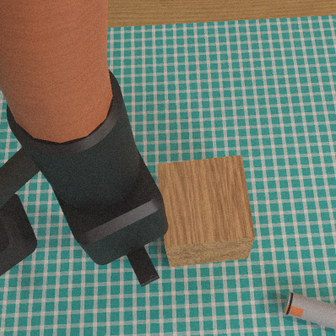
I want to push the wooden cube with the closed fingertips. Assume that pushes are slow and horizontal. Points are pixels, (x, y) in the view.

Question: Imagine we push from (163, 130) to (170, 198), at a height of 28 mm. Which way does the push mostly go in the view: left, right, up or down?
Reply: down

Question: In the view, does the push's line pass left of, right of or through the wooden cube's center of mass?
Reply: Left of it

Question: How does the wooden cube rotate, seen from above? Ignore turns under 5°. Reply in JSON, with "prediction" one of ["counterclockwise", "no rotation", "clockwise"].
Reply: {"prediction": "counterclockwise"}
